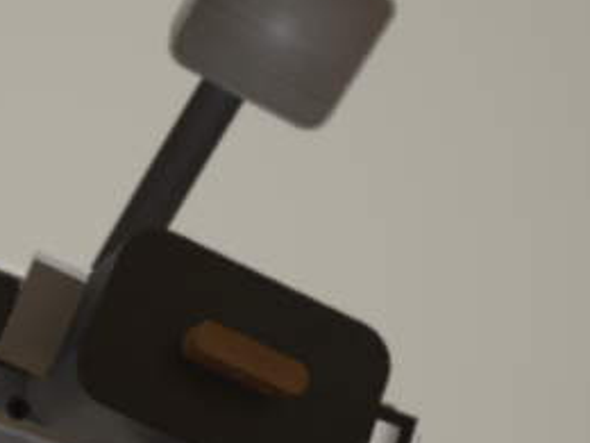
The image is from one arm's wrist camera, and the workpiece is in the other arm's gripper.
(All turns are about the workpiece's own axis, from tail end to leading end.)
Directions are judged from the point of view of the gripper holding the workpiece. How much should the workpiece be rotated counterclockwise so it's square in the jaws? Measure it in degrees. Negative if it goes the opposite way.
-4.6

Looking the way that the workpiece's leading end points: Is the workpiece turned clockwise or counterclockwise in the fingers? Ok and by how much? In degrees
counterclockwise, 4.6°

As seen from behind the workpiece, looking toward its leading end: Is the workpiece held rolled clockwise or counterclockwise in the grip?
counterclockwise

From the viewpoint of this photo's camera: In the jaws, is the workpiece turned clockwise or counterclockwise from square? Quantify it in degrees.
clockwise, 4.6°
